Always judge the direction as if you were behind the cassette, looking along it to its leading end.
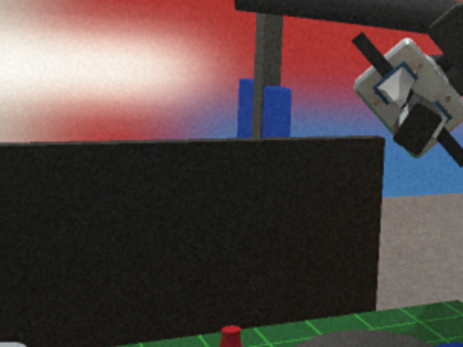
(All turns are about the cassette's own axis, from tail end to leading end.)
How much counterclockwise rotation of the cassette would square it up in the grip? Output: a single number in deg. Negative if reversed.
17
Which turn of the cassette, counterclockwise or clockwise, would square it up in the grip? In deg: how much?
17° counterclockwise
